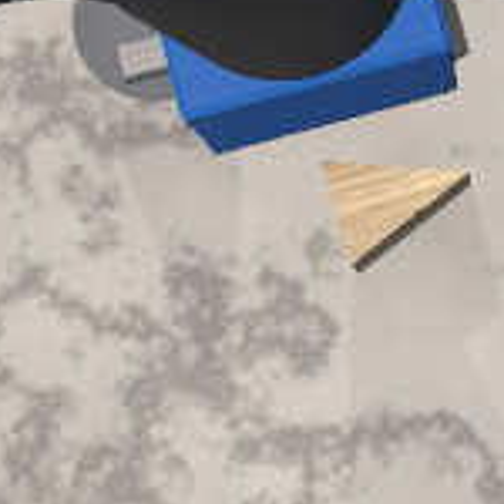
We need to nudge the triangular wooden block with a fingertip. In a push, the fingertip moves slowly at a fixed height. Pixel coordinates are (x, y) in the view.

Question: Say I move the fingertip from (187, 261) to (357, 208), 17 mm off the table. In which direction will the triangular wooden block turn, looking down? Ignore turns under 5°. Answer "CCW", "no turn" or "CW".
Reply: no turn
